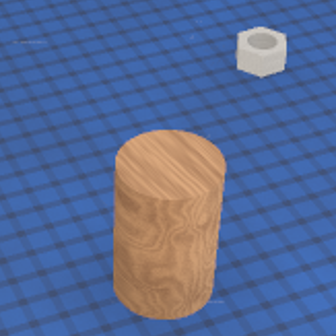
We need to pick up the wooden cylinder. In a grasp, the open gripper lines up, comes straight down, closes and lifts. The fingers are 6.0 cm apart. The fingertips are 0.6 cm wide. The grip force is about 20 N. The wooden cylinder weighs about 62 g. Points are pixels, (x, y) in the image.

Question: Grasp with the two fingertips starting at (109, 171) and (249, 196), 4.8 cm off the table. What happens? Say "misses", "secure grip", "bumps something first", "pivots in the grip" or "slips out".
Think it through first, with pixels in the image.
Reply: Way in: clear.
The fingers overlap it by 2.0 cm from their tips.
Width at the pads: 4.0 cm
Once gripped, the pads press on it about 10° from head-on.
Weight: about 62 g
Center of mass: (166, 226), 1.2 cm horizontally from the middle of where it's gripped
The pads can hold that.
Answer: secure grip
